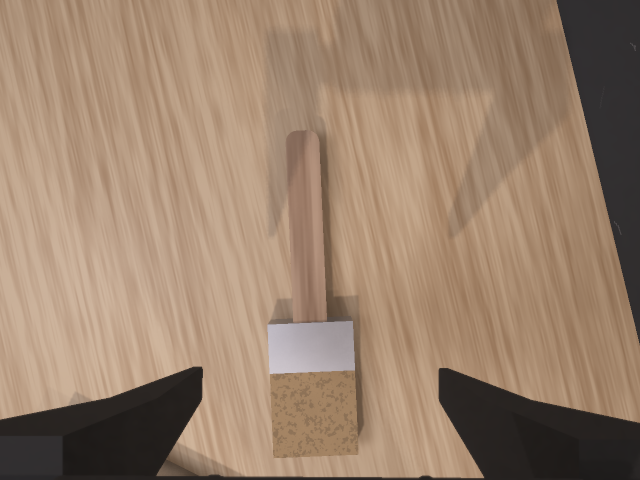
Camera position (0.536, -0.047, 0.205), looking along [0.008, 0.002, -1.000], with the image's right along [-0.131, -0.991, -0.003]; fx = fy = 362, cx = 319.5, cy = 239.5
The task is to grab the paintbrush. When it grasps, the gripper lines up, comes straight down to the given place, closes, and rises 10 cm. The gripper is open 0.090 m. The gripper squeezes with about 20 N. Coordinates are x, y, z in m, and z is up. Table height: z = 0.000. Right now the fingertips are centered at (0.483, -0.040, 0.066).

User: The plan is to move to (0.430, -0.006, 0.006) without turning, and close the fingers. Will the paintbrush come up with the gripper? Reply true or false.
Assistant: false

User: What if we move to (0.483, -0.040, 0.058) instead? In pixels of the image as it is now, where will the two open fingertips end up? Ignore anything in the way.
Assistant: (209, 374) and (431, 375)

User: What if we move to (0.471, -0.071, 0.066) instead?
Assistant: (285, 402) and (521, 403)

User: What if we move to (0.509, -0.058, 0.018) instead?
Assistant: (260, 291) and (435, 292)
